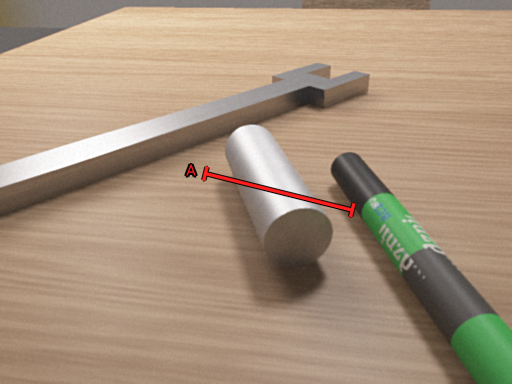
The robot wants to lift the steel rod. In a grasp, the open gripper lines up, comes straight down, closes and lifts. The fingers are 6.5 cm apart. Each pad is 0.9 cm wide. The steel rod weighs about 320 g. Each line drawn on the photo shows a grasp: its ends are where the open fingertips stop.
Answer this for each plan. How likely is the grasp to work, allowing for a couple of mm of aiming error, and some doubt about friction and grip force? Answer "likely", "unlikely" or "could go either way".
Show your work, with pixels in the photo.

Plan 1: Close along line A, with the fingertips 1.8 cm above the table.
Open fingertips: [205, 173] and [352, 210]
Way in: clear.
The fingers overlap it by 0.8 cm from their tips.
They meet a corner or a slope.
That's too steep for friction to hold.
Answer: unlikely
